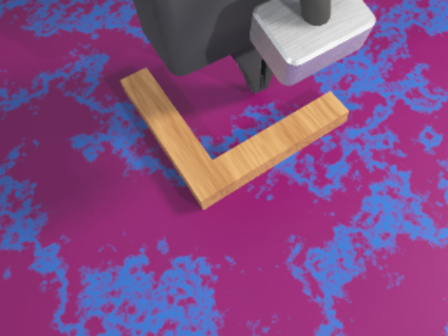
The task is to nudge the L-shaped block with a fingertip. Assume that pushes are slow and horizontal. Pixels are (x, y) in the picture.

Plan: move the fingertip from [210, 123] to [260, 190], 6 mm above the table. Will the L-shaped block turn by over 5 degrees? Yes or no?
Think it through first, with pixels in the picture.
In the picture, it goes mostly down.
The center of mass is at [223, 136].
The push's line passes through the center of mass.
Pushing down, through the center of mass, slides it with almost no turn.
Answer: No
